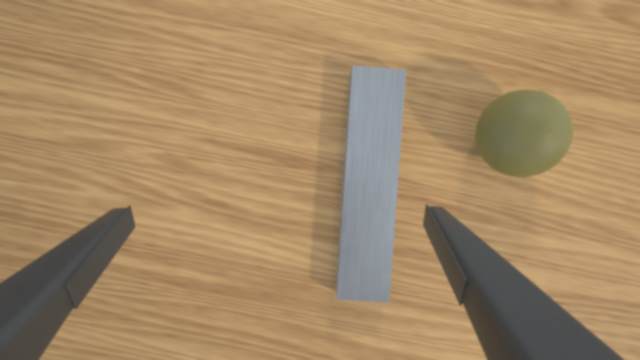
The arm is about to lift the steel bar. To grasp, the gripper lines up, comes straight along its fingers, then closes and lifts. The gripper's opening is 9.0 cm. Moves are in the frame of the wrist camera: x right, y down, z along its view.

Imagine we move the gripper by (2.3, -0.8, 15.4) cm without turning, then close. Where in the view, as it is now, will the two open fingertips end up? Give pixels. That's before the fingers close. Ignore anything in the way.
(271, 185) and (399, 184)

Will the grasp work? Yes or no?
Yes

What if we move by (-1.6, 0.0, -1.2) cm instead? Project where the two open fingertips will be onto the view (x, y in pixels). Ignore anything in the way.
(55, 220) and (378, 218)

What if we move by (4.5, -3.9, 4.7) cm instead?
(290, 114) and (499, 114)

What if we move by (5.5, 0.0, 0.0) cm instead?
(312, 216) and (600, 214)

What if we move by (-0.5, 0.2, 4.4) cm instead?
(171, 211) and (385, 210)

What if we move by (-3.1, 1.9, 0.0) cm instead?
(33, 277) and (325, 275)

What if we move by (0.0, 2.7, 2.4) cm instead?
(163, 284) and (407, 282)

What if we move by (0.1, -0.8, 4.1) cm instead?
(183, 188) and (401, 187)
